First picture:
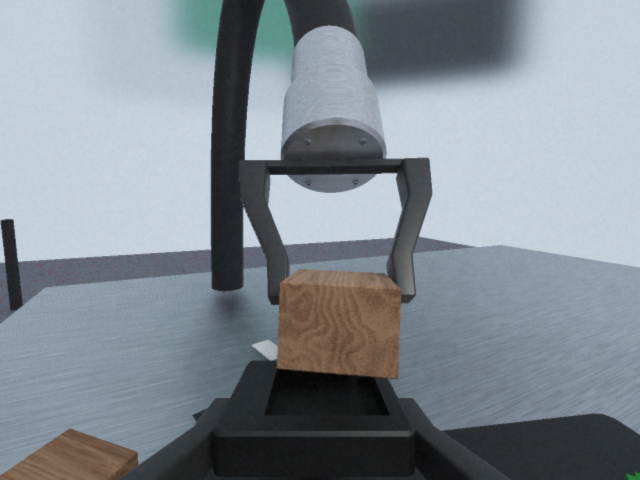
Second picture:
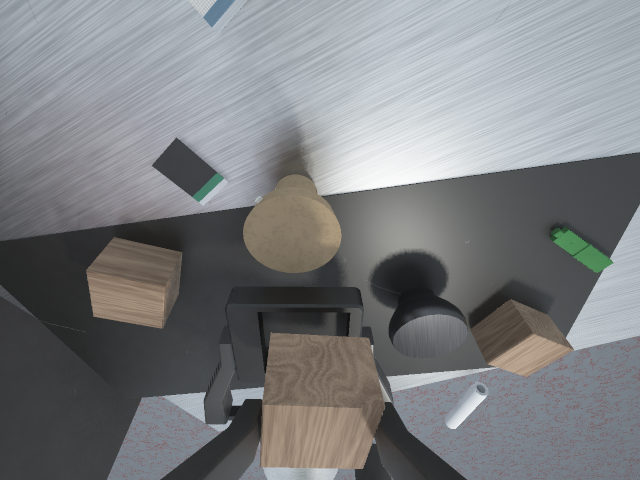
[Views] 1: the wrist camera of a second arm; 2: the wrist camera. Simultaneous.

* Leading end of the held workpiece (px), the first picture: [337, 351]
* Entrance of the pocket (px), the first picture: [325, 384]
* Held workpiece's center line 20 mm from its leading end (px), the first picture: [339, 313]
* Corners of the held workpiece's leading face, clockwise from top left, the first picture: [296, 332], [382, 338], [396, 379], [278, 369]
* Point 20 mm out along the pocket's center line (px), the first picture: [324, 346]
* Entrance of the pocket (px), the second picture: [304, 344]
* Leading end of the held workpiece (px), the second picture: [315, 367]
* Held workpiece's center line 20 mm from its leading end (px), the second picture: [316, 400]
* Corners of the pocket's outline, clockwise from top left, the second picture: [257, 312], [350, 312], [345, 373], [264, 372]
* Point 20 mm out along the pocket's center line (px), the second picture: [303, 373]
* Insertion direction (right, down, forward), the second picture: [0.01, -0.48, 0.88]
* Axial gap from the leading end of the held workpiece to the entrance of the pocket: 16.8 mm
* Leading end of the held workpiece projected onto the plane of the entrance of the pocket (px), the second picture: [315, 343]
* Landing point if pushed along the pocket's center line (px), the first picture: [337, 383]
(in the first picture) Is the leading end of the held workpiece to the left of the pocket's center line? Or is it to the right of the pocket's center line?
Right
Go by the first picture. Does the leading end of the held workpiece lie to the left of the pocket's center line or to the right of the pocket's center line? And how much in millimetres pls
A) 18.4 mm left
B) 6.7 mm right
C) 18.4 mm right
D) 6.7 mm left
B
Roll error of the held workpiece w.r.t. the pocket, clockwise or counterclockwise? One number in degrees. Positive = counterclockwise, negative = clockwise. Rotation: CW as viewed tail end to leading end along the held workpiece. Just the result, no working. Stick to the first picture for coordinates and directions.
-6
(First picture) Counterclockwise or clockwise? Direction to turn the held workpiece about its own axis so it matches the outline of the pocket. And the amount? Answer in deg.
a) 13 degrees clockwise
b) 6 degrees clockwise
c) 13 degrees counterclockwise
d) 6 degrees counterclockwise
d
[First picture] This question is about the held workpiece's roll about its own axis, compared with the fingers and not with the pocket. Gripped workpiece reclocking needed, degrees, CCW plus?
+6°
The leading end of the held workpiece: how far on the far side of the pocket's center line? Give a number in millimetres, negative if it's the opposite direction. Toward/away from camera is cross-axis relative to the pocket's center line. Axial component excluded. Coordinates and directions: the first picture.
1.3
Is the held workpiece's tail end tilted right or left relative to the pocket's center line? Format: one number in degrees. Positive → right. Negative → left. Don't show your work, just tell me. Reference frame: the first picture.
2
